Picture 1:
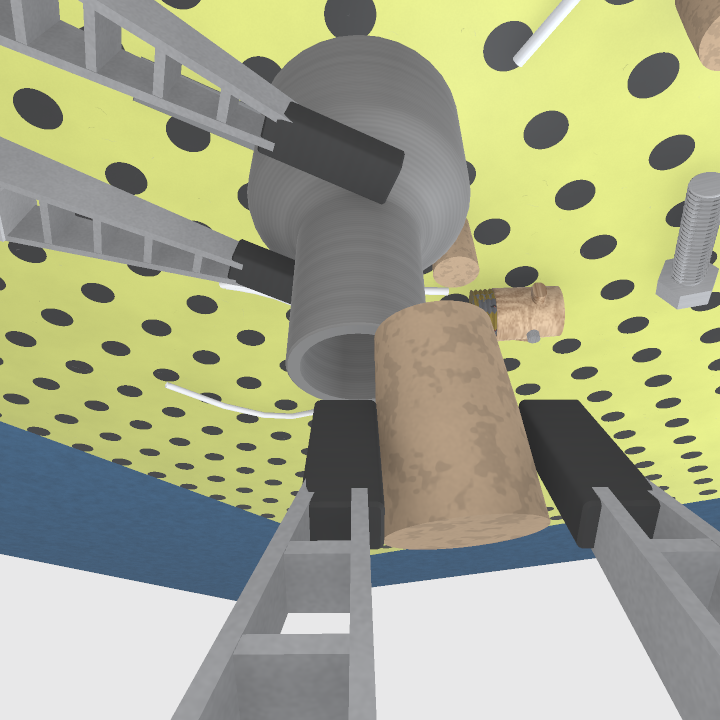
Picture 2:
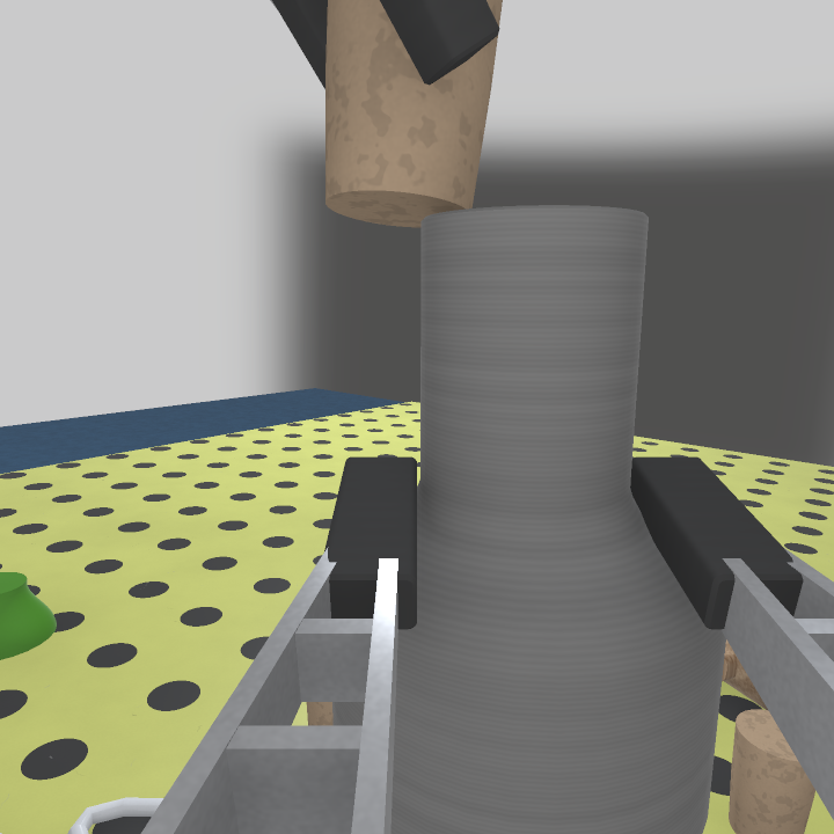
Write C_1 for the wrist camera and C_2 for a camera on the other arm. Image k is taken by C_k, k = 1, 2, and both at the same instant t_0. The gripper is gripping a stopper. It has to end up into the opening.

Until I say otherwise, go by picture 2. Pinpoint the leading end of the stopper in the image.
(398, 211)

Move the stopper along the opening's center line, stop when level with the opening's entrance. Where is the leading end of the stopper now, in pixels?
(398, 224)

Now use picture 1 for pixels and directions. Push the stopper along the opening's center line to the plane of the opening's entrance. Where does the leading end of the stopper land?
(431, 325)

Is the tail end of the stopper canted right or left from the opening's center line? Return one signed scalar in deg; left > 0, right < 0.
-4

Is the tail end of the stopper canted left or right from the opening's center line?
right

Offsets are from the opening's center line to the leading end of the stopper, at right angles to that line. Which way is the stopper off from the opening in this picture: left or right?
right

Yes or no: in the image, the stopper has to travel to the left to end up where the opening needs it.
Yes

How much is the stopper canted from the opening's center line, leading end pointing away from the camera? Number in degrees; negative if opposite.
-7

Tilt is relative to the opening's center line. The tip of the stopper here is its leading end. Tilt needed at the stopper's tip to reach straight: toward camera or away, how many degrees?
Away, 7°

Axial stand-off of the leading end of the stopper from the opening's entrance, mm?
2.0 mm

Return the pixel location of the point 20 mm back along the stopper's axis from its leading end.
(448, 430)

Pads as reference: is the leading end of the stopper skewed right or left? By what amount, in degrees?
4° left

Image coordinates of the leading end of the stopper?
(432, 333)

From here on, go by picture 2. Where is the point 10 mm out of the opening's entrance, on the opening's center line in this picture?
(534, 145)

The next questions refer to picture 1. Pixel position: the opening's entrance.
(358, 369)

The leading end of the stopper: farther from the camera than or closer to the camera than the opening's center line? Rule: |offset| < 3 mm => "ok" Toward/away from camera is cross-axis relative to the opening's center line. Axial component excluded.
closer

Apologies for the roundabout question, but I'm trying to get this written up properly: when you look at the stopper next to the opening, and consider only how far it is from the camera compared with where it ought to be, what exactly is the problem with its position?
It's too close to the camera

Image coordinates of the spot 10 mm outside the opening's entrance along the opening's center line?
(358, 409)

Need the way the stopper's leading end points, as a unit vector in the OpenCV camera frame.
[-0.08, -0.88, 0.47]

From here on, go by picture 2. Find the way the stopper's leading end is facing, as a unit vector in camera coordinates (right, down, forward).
[-0.08, 0.99, 0.08]

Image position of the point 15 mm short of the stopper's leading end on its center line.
(406, 112)

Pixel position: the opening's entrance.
(531, 218)

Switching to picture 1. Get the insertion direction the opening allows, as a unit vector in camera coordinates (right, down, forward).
[0.00, -0.82, 0.58]
